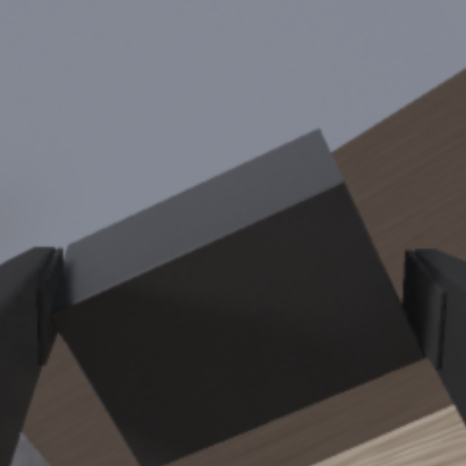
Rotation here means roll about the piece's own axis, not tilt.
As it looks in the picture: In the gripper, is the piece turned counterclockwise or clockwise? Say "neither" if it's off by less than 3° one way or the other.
Counterclockwise
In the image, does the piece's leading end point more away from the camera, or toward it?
Away
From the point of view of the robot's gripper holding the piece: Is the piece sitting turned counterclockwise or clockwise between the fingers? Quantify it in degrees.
27° counterclockwise
